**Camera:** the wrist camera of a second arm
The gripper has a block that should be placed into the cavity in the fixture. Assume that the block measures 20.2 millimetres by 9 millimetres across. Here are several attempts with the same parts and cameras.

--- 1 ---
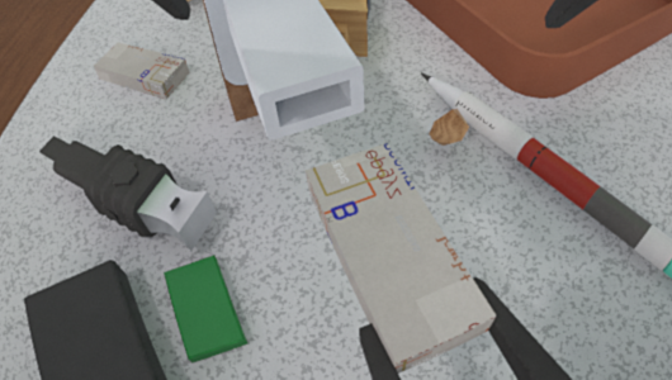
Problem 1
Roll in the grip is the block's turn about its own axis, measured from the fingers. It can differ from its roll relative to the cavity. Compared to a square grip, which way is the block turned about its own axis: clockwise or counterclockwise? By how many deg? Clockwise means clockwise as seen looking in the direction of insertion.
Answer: 0.0°

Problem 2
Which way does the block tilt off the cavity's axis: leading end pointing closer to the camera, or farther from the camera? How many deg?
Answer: 0.0°

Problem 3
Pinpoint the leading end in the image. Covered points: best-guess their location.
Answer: (347, 168)

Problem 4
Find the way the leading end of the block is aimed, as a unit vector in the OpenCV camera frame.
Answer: [-0.40, -0.60, 0.70]

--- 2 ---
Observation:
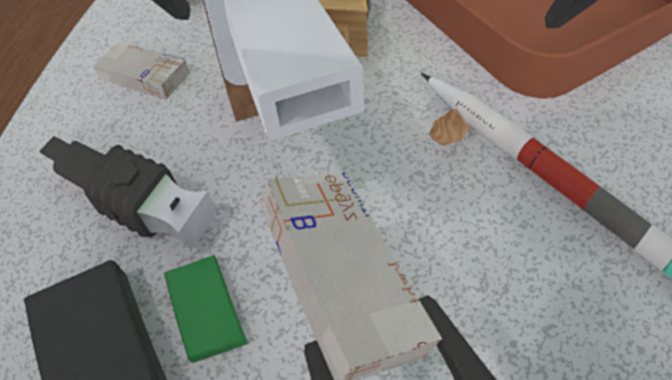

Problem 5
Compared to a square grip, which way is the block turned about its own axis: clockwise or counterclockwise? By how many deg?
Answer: clockwise, 21.3°

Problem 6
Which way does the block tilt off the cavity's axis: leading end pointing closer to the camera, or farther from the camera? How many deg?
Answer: farther, 0.9°

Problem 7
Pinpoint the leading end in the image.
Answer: (303, 187)

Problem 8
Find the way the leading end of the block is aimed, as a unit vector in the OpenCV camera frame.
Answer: [-0.42, -0.58, 0.70]

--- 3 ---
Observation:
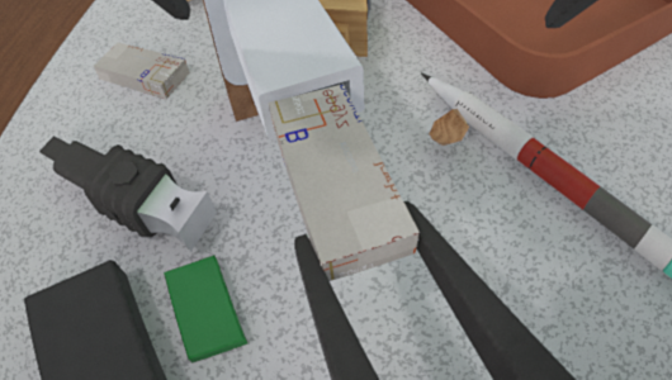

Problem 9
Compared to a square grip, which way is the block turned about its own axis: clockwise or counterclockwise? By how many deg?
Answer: counterclockwise, 4.6°

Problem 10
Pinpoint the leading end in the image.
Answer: (307, 105)

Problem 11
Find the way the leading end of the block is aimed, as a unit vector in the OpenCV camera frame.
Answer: [-0.35, -0.61, 0.71]

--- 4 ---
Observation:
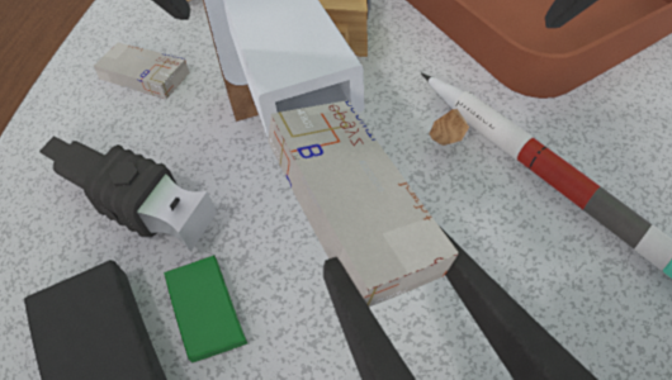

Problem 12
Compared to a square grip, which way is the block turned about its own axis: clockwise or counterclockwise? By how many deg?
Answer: 0.0°

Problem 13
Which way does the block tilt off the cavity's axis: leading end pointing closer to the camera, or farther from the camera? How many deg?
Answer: closer, 2.3°

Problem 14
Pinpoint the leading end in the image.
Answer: (308, 120)

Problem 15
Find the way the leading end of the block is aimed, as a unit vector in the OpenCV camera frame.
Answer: [-0.47, -0.59, 0.65]

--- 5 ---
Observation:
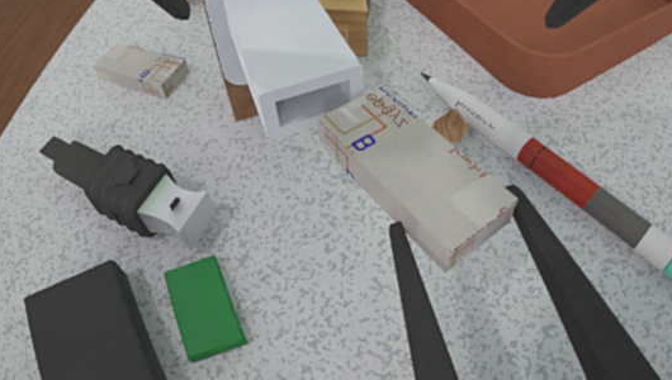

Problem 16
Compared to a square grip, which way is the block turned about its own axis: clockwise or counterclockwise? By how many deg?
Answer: clockwise, 9.0°

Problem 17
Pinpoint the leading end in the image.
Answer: (350, 114)

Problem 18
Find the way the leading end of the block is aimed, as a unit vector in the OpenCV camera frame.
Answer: [-0.61, -0.50, 0.62]

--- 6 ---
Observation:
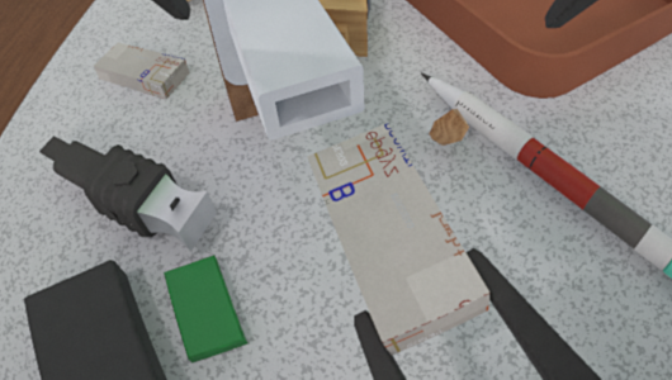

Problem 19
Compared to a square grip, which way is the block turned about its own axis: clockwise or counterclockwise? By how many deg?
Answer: clockwise, 4.9°

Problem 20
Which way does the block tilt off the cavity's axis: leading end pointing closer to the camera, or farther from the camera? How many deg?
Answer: farther, 4.6°

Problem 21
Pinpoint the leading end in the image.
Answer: (351, 151)

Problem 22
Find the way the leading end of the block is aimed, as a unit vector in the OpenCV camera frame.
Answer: [-0.35, -0.56, 0.75]
